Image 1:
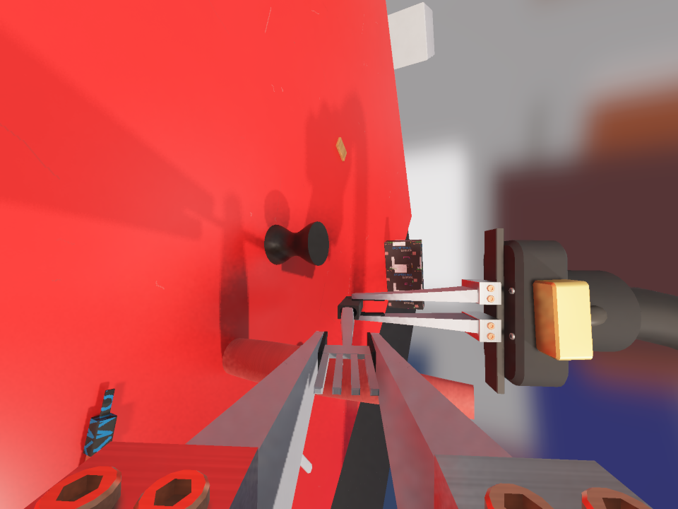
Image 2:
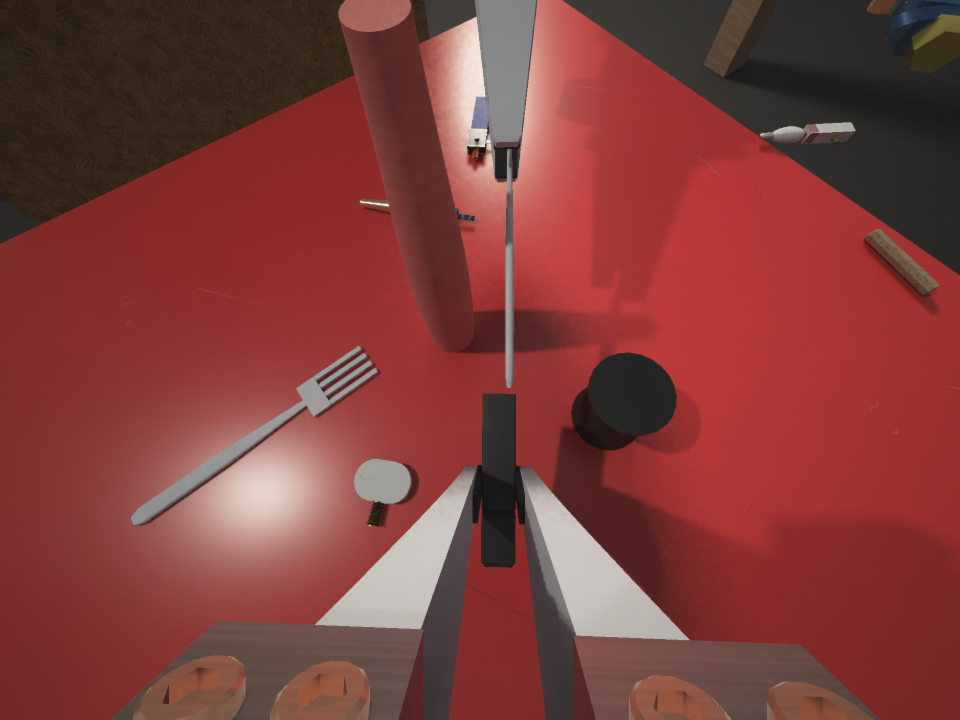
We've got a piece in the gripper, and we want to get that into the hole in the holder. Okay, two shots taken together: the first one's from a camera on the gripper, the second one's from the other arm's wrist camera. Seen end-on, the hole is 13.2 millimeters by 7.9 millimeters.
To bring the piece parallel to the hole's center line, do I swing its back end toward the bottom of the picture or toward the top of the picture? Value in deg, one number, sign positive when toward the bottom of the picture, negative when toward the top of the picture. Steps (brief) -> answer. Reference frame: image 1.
Leading end at (347, 308)
50 mm back along its center line: (347, 324)
If it were straight, that would be at (337, 324)
The difference has a component of 0.6 px toward the bottom of the picture
At about 1.78 px/mm, that's 0.6 / 1.78 = 0.3 mm
Its back end leans asin(0.3 / 50) = 0° that way
So: 0

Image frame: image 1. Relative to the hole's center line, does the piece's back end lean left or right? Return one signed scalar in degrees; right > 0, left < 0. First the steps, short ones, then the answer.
Leading end at (347, 308)
50 mm back along its center line: (347, 324)
If it were straight, that would be at (337, 324)
The difference has a component of 9.8 px right
At about 1.75 px/mm, that's 9.8 / 1.75 = 5.6 mm
Its back end leans asin(5.6 / 50) = 6° that way, so its leading end points left
So: +6

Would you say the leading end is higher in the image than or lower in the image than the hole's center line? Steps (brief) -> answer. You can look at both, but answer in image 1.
Leading end at (347, 308), hole at (348, 312)
Gap along the axis ≈ 2.3 mm
Pushed straight in, it lands at (347, 307)
Its miss has a component of 4.6 px toward the top of the picture
Scale that way ≈ 1.33 px/mm
Offset = 4.6 / 1.33 = 3.5 mm
So: higher

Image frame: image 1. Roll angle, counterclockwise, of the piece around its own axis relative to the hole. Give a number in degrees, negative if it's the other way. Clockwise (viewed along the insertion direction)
-1
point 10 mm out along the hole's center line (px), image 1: (346, 315)
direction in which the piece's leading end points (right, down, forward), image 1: [0.03, 0.01, 1.00]
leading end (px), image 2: (509, 387)
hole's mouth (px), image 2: (499, 393)
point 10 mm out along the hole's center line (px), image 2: (499, 364)
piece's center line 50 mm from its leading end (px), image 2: (509, 239)
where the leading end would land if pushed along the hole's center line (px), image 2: (509, 394)
